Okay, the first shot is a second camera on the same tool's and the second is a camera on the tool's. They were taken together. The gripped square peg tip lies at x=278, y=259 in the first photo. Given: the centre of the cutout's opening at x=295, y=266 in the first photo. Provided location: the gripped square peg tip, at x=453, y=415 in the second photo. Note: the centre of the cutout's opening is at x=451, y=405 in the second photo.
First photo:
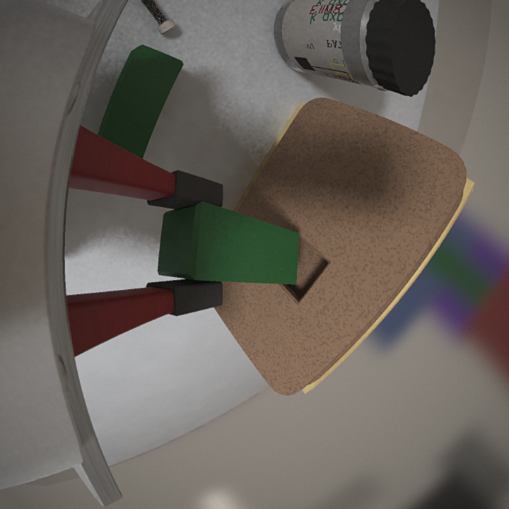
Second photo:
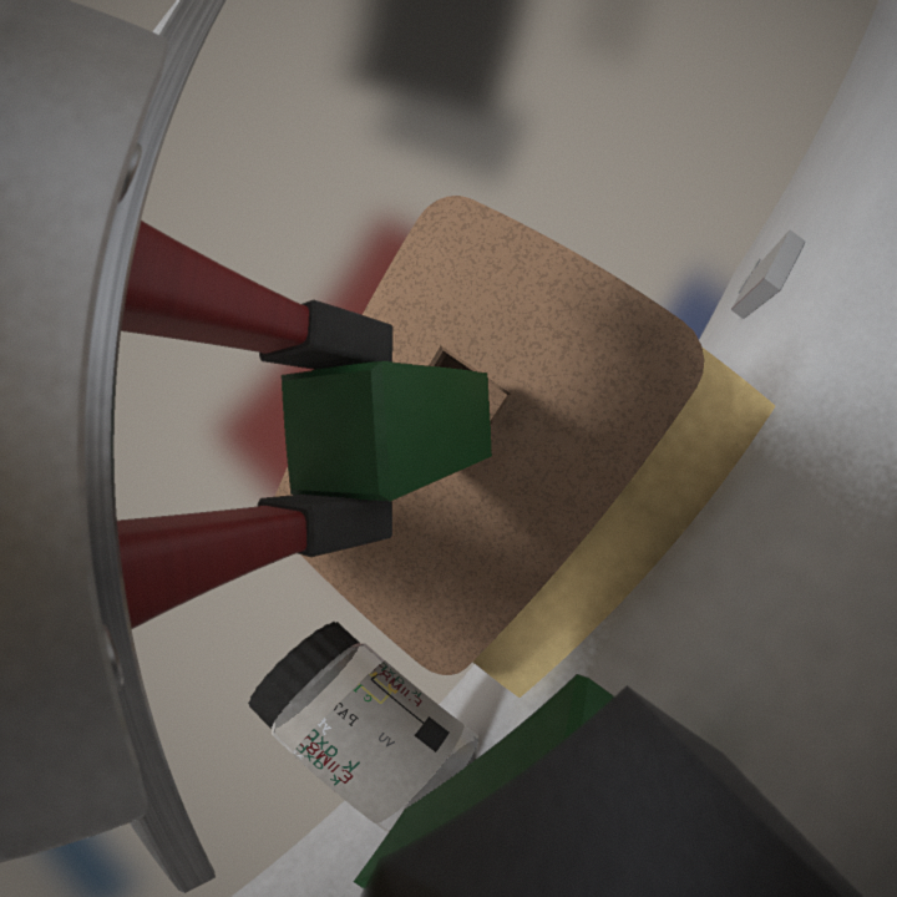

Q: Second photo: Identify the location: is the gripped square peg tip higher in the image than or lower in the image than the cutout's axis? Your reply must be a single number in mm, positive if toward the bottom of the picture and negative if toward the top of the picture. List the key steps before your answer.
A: Leading end at x=453, y=415, cutout at x=451, y=405
Gap along the axis ≈ 7.9 mm
Pushed straight in, it lands at x=464, y=414
Its miss has a component of 10.1 px toward the bottom of the picture
Scale that way ≈ 3.73 px/mm
Offset = 10.1 / 3.73 = 2.7 mm
Answer: 2.7
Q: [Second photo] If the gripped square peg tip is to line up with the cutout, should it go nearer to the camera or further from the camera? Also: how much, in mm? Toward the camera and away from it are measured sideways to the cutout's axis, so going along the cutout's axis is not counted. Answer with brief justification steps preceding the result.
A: The second photo: leading end at x=453, y=415, cutout at x=451, y=405
The first photo: leading end at x=278, y=259, cutout at x=295, y=266
Let g be the gap along the axis, d the offset away from the second photo's camera, and s the offset downward in the second photo
s ≈ 2.7 mm
In the second photo it looks -0.1 mm out along the axis: 0.39 g + 0.92 d - 0.03 s = -0.1
In the first photo it looks 7.4 mm out along the axis: 0.53 g - 0.84 d + 0.13 s = 7.4
Solving: g = 7.9 mm, d = -3.4 mm
Answer: 3.4 mm further
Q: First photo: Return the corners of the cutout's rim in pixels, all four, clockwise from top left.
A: x=293, y=232, x=327, y=262, x=297, y=302, x=267, y=270
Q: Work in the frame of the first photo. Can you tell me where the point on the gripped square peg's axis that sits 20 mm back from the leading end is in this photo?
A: x=246, y=253
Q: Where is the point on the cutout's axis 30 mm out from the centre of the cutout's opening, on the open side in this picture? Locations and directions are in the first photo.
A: x=249, y=259
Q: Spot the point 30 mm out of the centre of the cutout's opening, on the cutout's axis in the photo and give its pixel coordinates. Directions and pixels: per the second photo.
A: x=396, y=410
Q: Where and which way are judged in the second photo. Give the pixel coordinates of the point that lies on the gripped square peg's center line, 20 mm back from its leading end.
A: x=416, y=421
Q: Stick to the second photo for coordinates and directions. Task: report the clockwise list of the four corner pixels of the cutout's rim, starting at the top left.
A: x=441, y=350, x=506, y=394, x=462, y=461, x=402, y=415
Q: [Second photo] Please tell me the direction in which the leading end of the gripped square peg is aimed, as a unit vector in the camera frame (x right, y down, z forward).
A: [0.39, -0.12, 0.91]
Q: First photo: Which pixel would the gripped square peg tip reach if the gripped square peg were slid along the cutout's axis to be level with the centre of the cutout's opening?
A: x=289, y=260
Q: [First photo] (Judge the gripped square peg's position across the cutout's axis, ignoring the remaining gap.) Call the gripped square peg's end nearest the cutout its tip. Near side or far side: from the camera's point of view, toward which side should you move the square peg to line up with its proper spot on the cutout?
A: Near side
